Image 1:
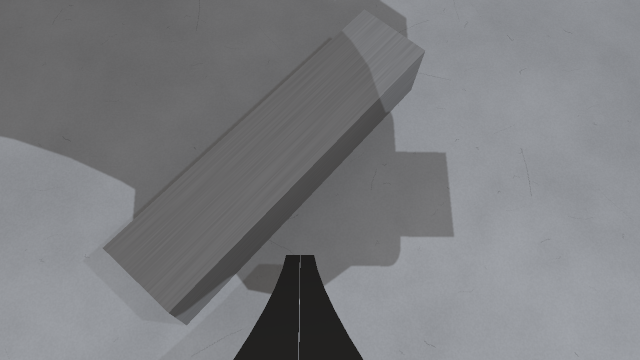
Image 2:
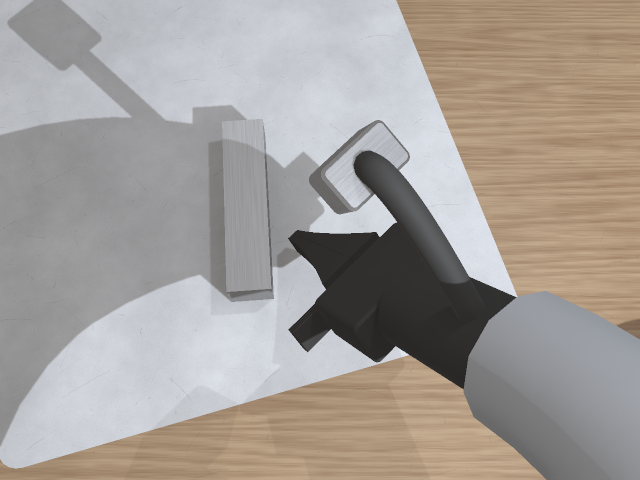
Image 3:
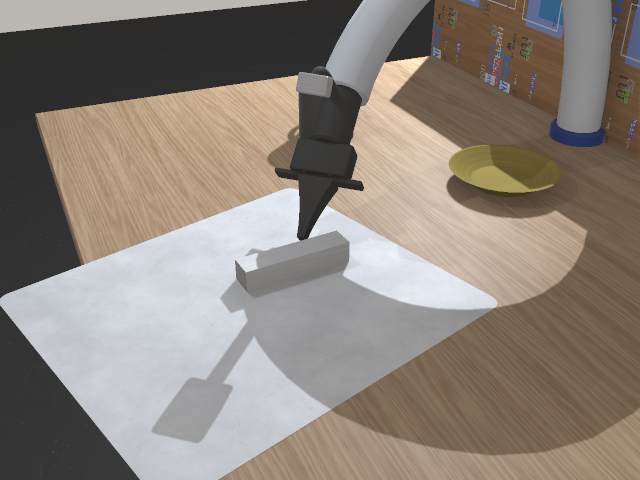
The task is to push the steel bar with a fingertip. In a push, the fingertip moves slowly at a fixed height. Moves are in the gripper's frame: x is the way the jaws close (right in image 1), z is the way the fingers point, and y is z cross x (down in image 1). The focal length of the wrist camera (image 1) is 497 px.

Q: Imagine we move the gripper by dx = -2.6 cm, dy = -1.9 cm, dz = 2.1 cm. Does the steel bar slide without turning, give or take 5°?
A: No.
